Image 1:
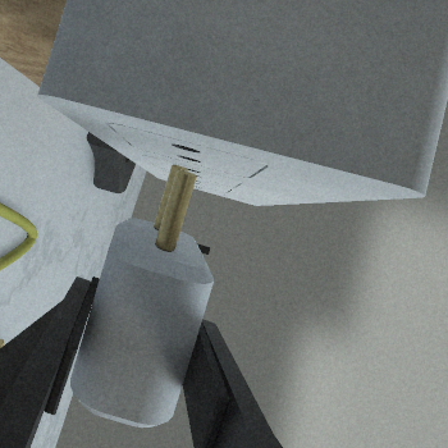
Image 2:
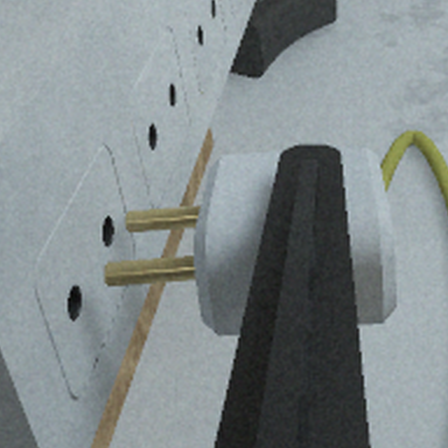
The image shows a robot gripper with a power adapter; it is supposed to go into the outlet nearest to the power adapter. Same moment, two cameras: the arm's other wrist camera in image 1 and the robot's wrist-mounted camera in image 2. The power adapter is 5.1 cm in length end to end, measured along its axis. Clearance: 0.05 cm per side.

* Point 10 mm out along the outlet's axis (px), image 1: (175, 197)
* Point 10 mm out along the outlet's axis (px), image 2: (145, 264)
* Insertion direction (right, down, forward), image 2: [-1.00, 0.04, 0.08]
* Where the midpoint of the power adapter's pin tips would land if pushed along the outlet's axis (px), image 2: (102, 247)
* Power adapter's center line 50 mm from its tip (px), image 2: (379, 227)
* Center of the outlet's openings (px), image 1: (187, 154)
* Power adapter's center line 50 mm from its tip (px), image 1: (123, 370)
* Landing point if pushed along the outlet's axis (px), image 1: (186, 156)
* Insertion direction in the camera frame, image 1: [0.27, -0.96, 0.08]
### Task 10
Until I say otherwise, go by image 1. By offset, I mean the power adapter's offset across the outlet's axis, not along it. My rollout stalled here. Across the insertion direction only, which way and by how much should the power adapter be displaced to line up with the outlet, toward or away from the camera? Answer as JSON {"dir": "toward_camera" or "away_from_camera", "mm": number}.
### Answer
{"dir": "toward_camera", "mm": 5}
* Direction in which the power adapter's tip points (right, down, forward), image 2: [-1.00, 0.07, -0.03]
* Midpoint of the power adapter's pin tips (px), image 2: (117, 246)
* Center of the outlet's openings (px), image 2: (92, 265)
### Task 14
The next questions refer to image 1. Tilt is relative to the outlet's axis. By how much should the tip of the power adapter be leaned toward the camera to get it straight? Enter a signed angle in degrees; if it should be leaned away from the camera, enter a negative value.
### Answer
-7°
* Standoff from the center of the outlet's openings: 3 mm
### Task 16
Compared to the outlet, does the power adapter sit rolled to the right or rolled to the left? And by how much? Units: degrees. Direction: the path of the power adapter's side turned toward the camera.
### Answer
Right, 9°
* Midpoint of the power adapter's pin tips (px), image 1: (183, 168)
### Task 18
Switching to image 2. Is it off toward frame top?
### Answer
Yes
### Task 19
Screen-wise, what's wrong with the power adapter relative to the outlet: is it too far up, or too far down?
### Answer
It's too far up on the screen.
